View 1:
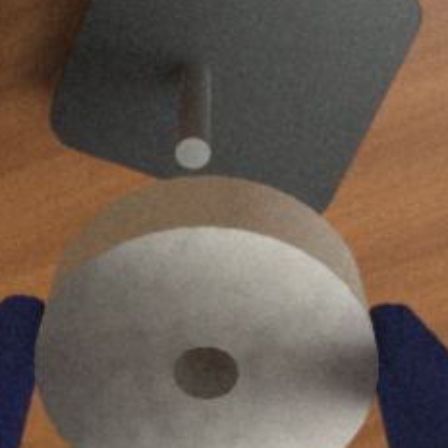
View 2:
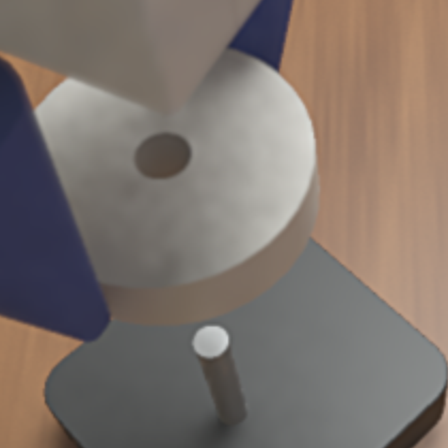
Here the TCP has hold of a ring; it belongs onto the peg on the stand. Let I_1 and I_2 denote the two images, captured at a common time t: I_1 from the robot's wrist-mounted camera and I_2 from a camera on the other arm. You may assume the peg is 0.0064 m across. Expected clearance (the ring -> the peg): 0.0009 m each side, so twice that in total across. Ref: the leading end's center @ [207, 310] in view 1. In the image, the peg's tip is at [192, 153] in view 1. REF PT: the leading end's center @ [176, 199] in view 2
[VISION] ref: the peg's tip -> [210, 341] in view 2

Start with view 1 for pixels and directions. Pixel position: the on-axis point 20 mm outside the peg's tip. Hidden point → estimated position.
[190, 220]

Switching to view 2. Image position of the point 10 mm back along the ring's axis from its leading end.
[164, 159]

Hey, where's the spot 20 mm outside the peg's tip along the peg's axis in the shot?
[193, 286]

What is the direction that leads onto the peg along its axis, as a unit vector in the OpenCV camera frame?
[0.04, 0.51, 0.86]

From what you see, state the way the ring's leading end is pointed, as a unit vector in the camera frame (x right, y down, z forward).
[0.04, 0.50, 0.86]

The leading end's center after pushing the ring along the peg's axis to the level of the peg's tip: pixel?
[215, 327]

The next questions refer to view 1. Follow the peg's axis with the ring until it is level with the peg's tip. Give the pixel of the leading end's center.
[208, 150]

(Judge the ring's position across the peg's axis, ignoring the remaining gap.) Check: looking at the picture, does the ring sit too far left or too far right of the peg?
Too far right

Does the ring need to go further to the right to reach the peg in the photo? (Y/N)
N

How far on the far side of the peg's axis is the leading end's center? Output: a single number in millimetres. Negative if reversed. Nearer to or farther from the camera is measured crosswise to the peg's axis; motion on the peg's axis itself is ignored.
-0.7
